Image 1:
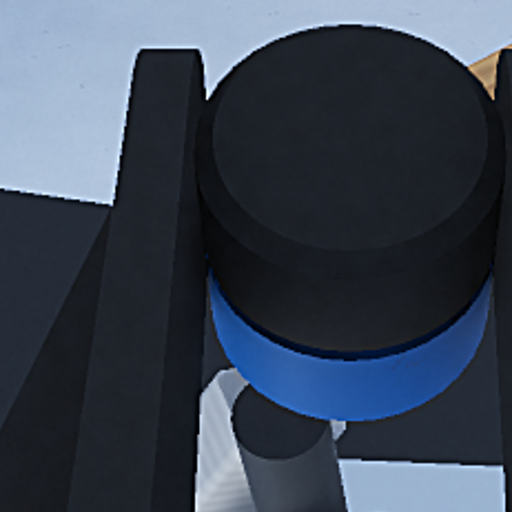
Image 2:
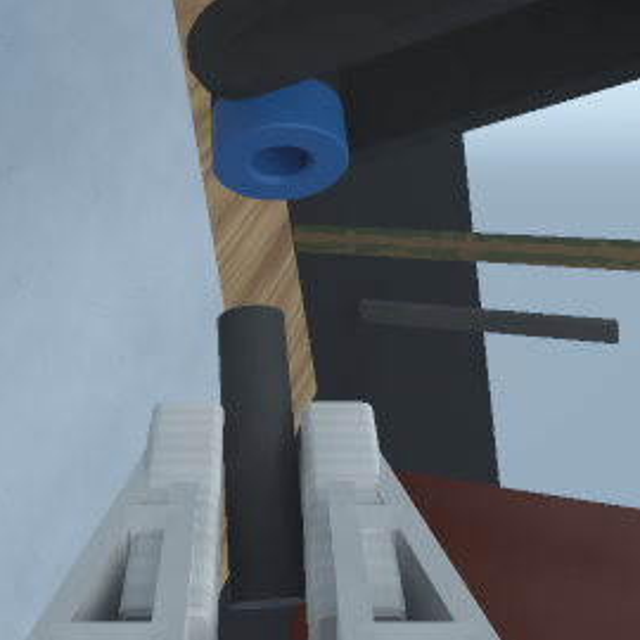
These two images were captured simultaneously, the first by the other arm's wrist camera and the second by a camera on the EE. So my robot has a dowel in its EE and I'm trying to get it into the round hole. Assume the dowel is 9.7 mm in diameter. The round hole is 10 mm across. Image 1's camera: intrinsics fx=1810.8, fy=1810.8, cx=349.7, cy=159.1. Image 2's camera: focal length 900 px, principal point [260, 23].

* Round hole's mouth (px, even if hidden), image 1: [350, 299]
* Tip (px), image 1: [279, 415]
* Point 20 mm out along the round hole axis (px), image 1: [350, 408]
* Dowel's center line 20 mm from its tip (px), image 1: [299, 498]
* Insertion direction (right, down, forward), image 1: [0.00, -0.57, -0.82]
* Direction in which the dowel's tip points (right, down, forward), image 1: [-0.08, -0.57, -0.82]
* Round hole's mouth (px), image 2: [280, 165]
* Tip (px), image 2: [250, 317]
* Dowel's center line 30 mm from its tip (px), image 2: [267, 557]
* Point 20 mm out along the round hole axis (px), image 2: [288, 275]
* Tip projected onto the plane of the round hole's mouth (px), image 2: [243, 151]
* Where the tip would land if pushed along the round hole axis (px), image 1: [269, 262]
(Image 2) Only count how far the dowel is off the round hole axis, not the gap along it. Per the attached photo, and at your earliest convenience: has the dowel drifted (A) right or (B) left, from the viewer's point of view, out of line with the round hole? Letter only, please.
B
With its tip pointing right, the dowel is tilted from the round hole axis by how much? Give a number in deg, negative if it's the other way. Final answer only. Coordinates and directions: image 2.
-1
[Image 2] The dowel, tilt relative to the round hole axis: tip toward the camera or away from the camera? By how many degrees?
Toward, 4°
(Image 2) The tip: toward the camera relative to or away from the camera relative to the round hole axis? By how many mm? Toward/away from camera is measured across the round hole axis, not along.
Toward, 5.1 mm
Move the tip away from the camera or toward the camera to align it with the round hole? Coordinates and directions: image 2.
Away
